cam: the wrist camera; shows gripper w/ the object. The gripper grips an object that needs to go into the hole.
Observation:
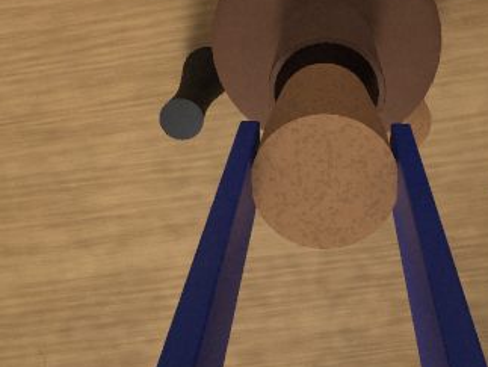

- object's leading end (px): (324, 106)
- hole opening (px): (326, 92)
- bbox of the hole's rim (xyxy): [274, 42, 379, 141]
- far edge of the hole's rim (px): (326, 141)
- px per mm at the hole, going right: 3.6
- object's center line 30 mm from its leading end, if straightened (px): (323, 170)
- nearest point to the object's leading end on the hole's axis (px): (326, 99)
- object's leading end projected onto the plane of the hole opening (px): (324, 99)

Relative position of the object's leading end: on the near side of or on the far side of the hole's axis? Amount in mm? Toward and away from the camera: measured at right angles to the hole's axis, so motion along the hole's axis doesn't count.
far side, 2.0 mm

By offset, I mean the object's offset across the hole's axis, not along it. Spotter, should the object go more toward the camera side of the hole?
Yes
